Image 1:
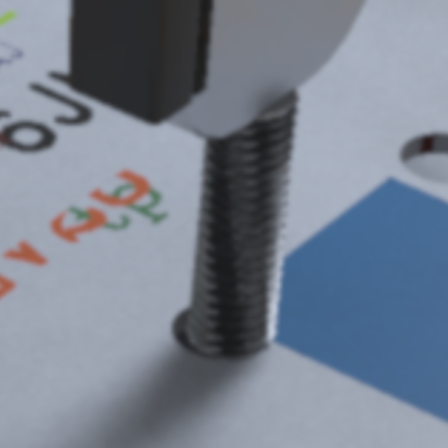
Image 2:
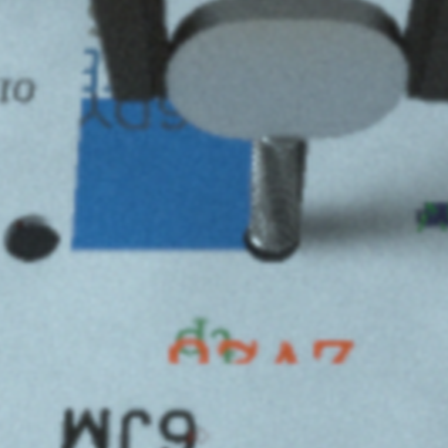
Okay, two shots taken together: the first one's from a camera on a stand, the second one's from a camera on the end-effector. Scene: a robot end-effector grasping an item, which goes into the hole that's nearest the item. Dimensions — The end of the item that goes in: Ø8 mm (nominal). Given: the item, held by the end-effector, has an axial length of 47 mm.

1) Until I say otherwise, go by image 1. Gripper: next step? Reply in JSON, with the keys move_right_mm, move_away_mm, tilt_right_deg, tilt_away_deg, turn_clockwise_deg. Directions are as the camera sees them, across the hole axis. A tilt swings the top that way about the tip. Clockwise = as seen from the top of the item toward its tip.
{"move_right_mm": -0.9, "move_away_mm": 1.1, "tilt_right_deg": 0, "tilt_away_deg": 0, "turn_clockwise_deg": 0}
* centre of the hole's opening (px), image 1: [220, 330]
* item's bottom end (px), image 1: [230, 337]
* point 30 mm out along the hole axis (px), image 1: [247, 42]
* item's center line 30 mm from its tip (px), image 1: [257, 48]
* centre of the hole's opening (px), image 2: [271, 239]
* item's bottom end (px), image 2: [274, 231]
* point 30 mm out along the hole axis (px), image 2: [280, 110]
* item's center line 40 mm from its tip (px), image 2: [287, 47]
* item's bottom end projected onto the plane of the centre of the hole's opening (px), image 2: [274, 232]
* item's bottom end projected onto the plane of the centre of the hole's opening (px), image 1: [230, 338]
